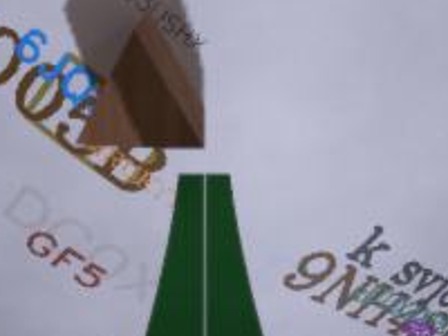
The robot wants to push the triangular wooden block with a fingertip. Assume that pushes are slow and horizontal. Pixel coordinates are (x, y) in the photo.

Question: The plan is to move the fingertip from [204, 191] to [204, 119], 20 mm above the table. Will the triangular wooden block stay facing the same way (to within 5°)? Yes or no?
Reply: No
